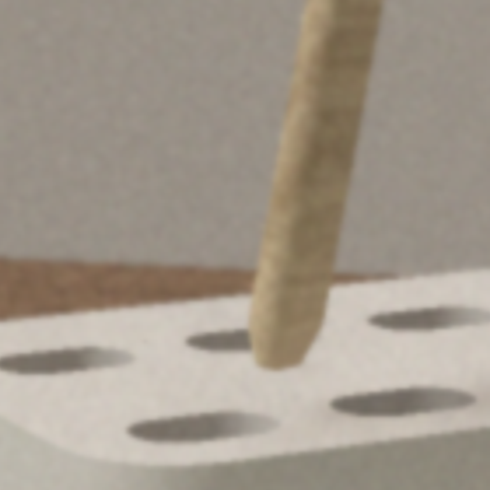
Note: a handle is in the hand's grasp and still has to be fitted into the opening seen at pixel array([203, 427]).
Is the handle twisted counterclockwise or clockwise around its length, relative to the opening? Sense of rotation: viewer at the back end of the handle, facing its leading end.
counterclockwise
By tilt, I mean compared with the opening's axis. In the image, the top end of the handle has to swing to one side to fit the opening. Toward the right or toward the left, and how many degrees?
Toward the left, 9°
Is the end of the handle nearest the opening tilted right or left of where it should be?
left
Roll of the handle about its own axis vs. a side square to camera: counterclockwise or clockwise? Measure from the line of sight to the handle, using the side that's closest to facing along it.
clockwise
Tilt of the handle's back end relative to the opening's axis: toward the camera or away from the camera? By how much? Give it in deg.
0°
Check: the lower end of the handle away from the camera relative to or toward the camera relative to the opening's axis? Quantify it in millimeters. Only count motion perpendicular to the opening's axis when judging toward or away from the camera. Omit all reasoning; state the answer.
away, 4.0 mm
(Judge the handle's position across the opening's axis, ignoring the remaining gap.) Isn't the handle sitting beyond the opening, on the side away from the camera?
Yes
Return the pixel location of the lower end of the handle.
(278, 364)
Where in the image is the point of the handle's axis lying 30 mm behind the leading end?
(336, 50)
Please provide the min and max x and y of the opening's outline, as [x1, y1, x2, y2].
[126, 411, 280, 443]
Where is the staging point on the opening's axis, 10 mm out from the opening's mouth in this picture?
(205, 321)
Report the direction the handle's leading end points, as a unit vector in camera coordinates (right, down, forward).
[-0.18, 0.98, 0.10]
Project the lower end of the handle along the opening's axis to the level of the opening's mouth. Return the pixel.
(277, 417)
